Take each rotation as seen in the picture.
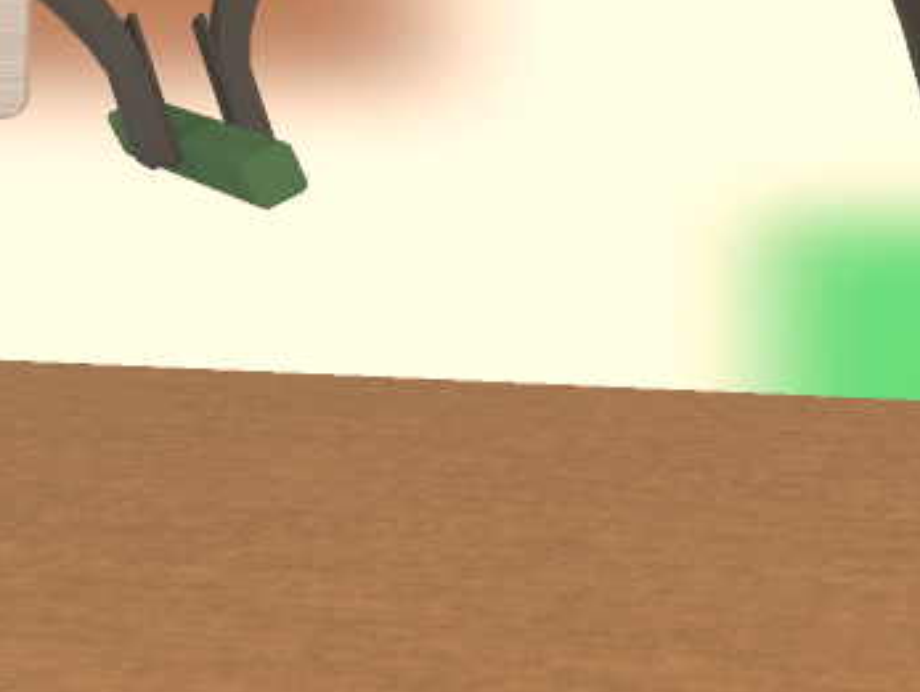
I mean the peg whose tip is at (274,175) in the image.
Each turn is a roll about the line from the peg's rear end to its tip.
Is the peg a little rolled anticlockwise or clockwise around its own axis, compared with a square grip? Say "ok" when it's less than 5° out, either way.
anticlockwise
